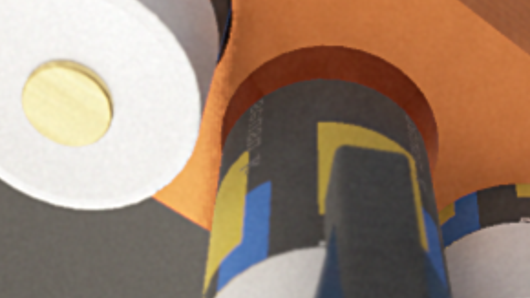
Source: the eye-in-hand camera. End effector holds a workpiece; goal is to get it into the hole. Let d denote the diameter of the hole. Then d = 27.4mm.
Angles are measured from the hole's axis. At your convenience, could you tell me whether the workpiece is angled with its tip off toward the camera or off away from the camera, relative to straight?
Away
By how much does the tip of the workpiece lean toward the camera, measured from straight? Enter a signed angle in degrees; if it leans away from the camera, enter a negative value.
-3°
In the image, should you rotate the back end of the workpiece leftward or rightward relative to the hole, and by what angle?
Leftward, 3°
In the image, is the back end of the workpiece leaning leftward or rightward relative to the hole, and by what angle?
Rightward, 3°
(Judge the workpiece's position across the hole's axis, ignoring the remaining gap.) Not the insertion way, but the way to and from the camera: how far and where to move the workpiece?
2.1 mm closer to the camera
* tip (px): (324, 175)
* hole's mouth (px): (328, 147)
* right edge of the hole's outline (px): (437, 157)
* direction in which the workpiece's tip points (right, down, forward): [0.00, -0.65, 0.76]
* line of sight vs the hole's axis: 32°
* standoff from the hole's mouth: 3.1 mm
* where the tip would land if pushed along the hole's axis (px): (325, 161)
